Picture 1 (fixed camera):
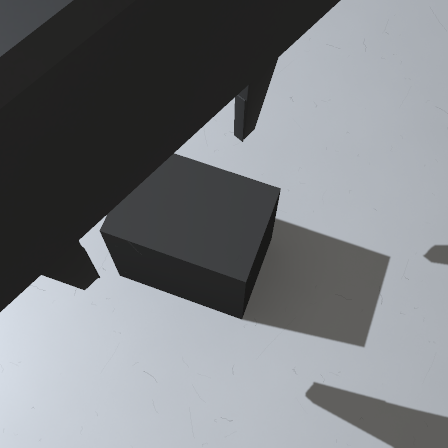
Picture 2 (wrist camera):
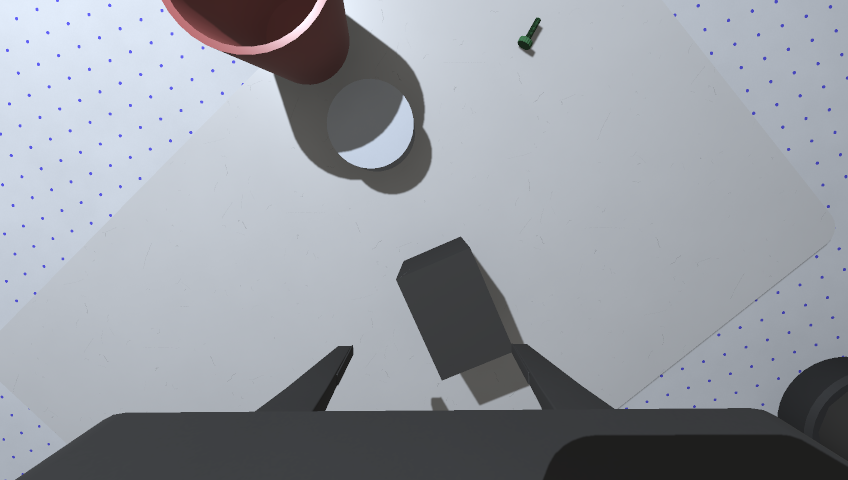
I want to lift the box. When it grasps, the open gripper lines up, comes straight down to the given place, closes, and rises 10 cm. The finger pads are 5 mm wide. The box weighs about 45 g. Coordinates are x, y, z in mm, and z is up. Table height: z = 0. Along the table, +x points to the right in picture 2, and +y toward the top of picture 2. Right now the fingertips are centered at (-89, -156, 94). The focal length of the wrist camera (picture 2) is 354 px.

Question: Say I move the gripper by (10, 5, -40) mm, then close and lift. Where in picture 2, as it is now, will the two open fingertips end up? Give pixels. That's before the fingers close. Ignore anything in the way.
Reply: (385, 313) and (513, 311)

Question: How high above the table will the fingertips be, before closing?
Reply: 54 mm

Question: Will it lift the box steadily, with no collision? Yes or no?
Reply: Yes
